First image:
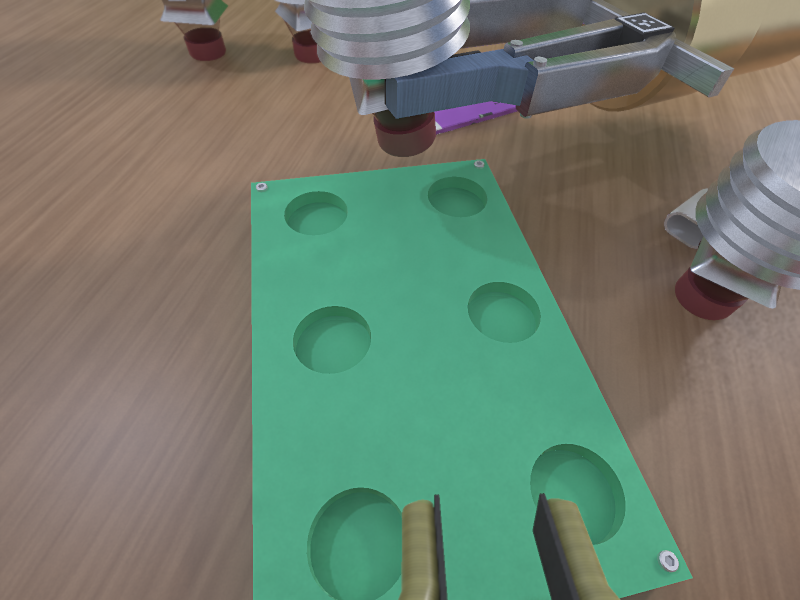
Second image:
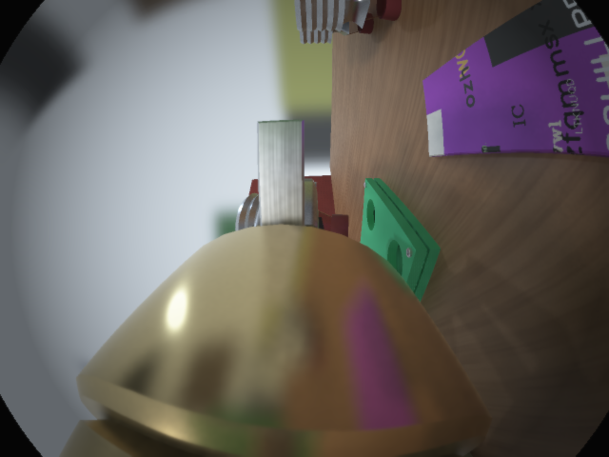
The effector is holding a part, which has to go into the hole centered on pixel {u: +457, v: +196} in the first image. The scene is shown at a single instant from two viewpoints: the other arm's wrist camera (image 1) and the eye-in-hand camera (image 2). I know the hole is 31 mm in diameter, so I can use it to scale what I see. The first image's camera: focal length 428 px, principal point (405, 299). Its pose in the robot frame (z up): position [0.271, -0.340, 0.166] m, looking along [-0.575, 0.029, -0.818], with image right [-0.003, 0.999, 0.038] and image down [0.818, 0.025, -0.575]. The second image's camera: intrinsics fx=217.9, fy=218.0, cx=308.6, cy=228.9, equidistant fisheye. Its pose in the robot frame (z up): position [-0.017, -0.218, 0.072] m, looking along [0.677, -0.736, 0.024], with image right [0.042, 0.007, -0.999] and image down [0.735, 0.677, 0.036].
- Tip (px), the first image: (407, 138)
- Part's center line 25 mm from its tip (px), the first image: (399, 87)
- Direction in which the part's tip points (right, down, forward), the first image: [0.13, 0.53, 0.84]
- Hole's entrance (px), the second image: (394, 261)
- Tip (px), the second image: (348, 232)
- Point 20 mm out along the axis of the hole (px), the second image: (367, 263)
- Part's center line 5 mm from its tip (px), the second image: (341, 232)
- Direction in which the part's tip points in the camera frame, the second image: [0.98, 0.04, -0.17]
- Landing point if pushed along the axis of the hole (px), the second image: (386, 231)
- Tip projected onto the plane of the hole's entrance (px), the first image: (404, 189)

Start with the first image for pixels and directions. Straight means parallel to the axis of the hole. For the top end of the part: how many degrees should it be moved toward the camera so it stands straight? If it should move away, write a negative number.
-4°

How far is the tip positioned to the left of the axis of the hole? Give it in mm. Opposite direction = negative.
27.6

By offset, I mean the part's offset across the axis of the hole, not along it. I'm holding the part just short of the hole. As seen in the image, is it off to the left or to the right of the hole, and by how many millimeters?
To the left, 27.6 mm
